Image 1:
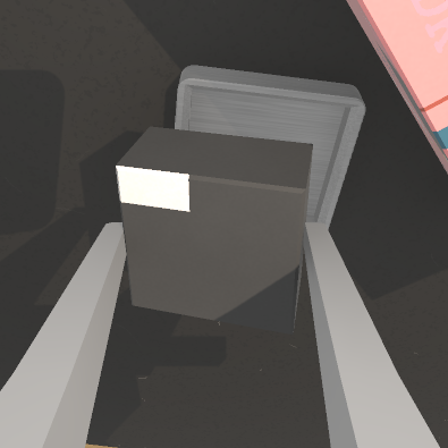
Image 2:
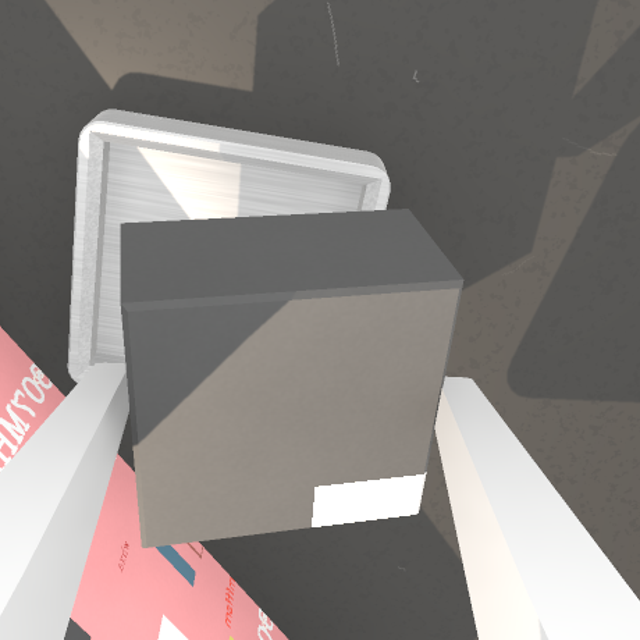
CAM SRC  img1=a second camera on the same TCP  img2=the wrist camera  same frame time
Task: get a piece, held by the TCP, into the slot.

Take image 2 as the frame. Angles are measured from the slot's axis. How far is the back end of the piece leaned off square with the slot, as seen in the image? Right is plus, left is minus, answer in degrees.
12.9°

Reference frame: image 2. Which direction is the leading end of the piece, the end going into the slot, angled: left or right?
left

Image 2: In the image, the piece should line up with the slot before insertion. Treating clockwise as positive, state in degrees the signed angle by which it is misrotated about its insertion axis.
-7.6°

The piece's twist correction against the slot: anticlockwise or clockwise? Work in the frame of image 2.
The twist correction is clockwise.

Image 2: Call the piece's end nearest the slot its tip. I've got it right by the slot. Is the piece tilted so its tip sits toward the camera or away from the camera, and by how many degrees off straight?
Tip toward the camera, 3.8°

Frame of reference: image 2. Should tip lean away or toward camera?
away

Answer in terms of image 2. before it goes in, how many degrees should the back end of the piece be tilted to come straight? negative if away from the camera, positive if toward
+3.8°

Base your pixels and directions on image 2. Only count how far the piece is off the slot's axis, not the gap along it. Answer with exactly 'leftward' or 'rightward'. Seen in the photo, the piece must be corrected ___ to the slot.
leftward
